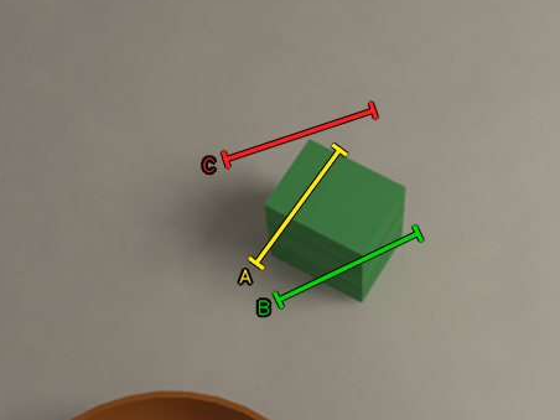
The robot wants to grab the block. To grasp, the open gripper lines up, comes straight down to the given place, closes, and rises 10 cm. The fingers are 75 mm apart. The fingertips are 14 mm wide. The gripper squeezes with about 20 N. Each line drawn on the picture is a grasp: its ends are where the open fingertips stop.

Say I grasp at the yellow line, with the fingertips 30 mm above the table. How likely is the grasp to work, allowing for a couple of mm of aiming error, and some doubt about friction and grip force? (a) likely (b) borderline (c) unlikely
a
